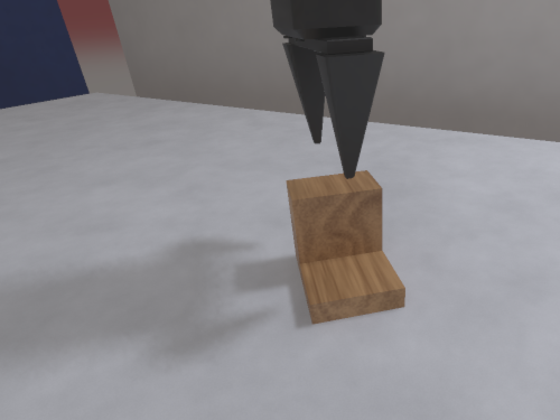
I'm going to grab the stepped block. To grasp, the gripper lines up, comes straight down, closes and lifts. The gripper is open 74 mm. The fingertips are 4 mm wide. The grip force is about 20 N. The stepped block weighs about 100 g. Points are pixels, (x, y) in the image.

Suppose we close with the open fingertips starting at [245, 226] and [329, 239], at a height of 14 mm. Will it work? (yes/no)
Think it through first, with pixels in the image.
Way in: a finger hits the stepped block at [326, 181].
Answer: no
